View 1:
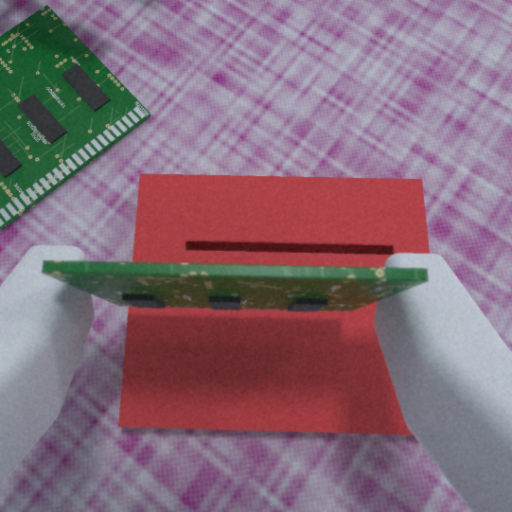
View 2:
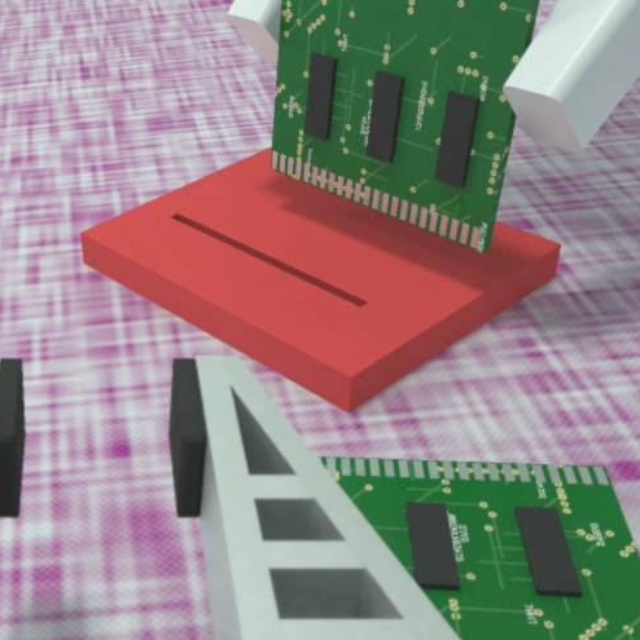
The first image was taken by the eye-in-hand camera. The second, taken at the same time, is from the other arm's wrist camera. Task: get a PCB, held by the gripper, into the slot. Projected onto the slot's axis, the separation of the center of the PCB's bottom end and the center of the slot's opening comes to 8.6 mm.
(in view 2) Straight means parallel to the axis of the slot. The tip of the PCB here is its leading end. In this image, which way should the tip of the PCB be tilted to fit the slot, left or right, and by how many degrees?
Right, 3 degrees
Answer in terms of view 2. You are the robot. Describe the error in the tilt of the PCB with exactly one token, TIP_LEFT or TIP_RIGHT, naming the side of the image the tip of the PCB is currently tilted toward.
TIP_LEFT
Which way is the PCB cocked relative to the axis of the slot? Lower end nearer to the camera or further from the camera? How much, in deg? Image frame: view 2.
3° nearer
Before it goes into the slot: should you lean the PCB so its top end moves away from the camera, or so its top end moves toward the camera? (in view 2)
toward
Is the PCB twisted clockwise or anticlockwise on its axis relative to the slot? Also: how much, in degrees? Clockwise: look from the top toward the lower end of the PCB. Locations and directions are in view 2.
0°
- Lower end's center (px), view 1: (234, 305)
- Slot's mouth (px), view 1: (289, 247)
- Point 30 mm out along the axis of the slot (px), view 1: (306, 204)
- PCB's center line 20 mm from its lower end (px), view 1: (234, 294)
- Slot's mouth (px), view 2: (261, 255)
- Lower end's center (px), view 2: (370, 206)
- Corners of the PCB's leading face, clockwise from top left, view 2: (271, 170), (277, 168), (487, 249), (481, 253)
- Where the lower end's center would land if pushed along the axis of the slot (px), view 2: (367, 248)
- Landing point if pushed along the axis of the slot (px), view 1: (234, 311)
